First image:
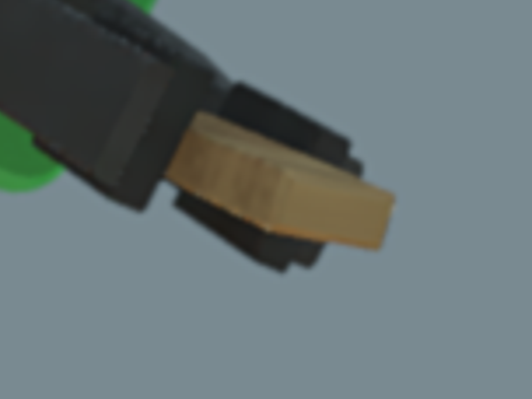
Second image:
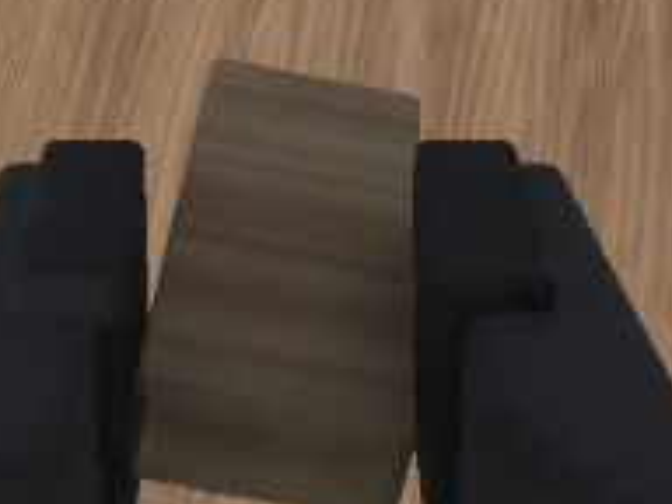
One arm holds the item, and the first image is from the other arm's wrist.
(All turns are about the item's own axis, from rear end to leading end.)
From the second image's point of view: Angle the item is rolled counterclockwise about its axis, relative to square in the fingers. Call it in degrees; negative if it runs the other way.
-11

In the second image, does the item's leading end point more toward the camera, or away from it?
away

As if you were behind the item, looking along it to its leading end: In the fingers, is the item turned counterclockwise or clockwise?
clockwise
